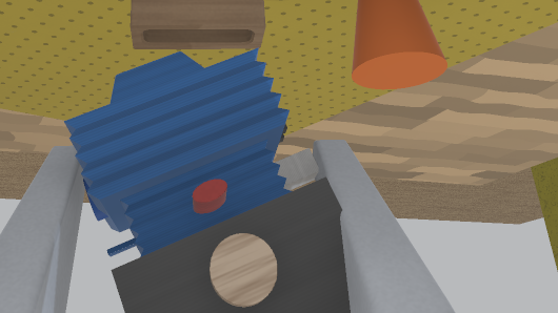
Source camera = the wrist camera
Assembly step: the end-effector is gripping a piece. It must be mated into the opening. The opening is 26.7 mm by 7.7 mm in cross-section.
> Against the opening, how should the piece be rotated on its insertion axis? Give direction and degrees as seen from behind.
Clockwise 1.9°
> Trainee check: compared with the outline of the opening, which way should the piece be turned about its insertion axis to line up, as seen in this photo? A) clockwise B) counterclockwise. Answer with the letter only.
A
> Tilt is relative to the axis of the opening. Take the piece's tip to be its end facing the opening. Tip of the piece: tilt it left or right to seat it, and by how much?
Right by 21.2°
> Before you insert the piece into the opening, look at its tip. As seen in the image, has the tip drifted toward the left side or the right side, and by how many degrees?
The left side, 21.2 degrees
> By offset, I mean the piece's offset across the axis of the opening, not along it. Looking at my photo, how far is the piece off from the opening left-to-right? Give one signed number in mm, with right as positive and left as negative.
-11.6 mm
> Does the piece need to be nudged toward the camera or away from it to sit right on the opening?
Away from it
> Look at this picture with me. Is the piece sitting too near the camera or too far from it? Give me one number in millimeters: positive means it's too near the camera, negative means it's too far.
+3.8 mm
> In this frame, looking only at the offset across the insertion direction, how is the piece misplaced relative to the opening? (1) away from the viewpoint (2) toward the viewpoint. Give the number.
2
